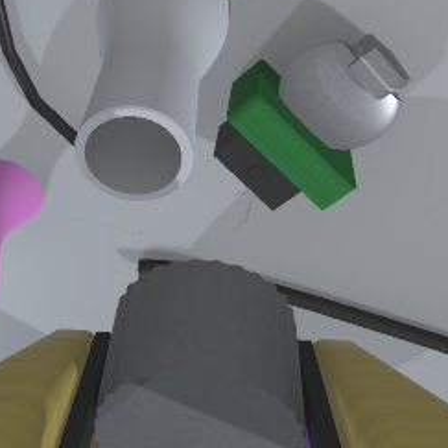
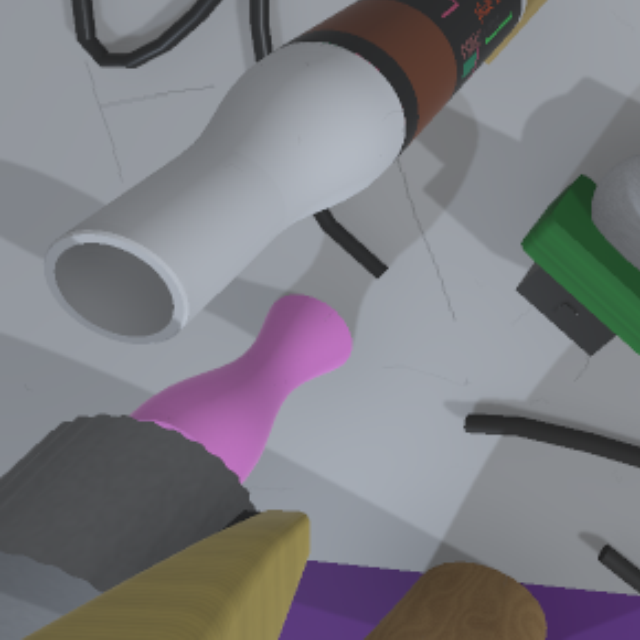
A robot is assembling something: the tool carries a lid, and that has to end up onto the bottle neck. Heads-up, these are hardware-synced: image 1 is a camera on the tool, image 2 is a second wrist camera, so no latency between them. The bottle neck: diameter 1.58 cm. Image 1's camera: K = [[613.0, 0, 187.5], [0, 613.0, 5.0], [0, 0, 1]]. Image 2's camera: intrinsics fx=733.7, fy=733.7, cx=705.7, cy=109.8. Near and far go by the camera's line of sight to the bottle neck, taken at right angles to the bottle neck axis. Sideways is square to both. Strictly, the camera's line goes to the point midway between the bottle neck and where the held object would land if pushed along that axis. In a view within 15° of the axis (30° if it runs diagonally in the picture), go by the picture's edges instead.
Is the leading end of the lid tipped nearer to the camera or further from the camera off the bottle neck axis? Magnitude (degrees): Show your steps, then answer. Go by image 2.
If it were straight, the lid would be seen about 62° from end-on
It's seen about 63° from end-on
Its rear end leans 63 - 62 = 1° further from the camera, so its leading end points nearer to the camera
=> 1° nearer
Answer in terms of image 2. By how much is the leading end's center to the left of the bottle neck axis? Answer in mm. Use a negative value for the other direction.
-16.8
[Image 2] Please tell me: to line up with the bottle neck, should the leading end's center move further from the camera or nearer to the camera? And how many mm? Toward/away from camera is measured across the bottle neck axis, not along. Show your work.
Image 2: leading end at (149, 491), bottle neck at (114, 291)
Image 1: leading end at (205, 324), bottle neck at (133, 156)
Let g be the gap along the axis, d the offset away from image 2's camera, and s the offset to the right in image 2
s ≈ 16.8 mm
In image 2 it looks 11.3 mm out along the axis: 0.82 g + 0.57 d - 0.06 s = 11.3
In image 1 it looks 12.7 mm across the axis (right is positive): -0.58 d + 0.82 s = 12.7
Solving: g = 13.7 mm, d = 1.9 mm
=> 1.9 mm nearer
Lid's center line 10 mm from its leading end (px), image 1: (200, 409)
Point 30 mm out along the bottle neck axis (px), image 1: (85, 379)
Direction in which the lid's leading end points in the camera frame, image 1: [0.08, -0.43, 0.90]
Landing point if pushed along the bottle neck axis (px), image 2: (237, 386)
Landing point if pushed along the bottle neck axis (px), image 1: (208, 236)
